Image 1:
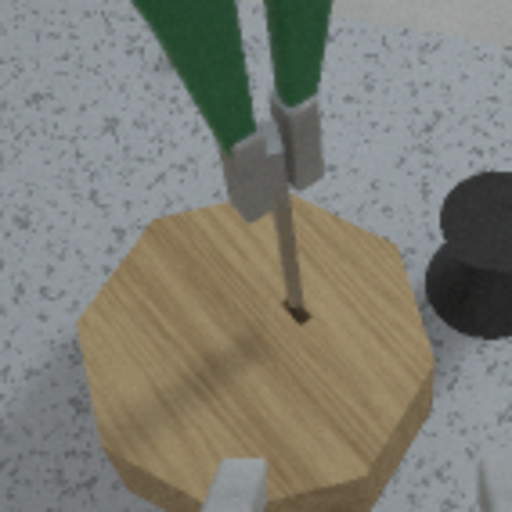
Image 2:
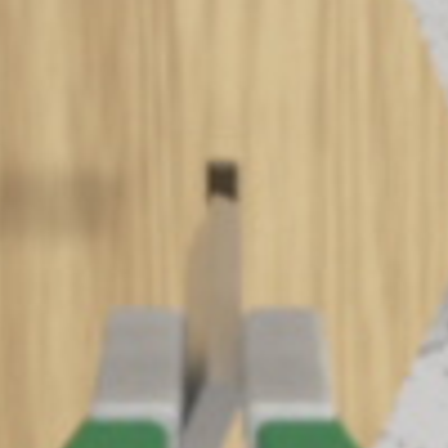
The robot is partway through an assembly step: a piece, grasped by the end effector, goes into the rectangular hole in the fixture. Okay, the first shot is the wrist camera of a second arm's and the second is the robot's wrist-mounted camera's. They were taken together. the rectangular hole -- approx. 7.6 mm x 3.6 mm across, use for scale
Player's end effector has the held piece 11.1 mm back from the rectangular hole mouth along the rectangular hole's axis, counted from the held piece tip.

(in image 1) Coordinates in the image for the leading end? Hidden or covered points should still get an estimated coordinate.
[293, 292]

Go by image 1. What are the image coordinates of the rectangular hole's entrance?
[296, 310]

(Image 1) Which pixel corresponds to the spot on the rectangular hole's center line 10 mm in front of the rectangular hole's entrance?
[293, 289]

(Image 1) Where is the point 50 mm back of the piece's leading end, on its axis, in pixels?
[275, 167]

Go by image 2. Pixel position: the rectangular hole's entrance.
[221, 193]

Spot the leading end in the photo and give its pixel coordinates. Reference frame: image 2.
[214, 229]

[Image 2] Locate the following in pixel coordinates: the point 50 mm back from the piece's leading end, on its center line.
[210, 386]

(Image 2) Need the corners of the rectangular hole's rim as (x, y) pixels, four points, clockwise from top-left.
[205, 159], [238, 159], [238, 227], [205, 227]

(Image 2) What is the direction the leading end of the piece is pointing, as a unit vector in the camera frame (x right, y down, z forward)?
[0.00, -0.25, 0.97]

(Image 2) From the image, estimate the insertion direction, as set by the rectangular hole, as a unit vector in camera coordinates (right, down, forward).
[0.00, -0.25, 0.97]

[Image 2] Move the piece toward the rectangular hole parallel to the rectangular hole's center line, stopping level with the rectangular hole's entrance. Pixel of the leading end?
[215, 203]

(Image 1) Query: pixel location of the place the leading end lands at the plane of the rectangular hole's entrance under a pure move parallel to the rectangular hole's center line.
[296, 315]

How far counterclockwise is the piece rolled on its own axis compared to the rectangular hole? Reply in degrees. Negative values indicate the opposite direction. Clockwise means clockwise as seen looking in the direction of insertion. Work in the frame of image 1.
-23

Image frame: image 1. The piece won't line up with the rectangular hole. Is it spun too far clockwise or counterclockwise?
It's spun 23° too far clockwise.

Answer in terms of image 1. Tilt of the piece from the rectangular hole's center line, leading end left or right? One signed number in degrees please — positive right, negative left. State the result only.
0

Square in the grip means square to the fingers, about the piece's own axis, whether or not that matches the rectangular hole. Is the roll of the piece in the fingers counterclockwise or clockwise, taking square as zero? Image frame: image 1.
clockwise

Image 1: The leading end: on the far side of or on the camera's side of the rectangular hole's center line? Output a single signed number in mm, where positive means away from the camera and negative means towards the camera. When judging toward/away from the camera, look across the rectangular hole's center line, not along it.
-1

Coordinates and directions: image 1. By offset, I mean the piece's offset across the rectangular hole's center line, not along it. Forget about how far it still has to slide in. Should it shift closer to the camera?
No
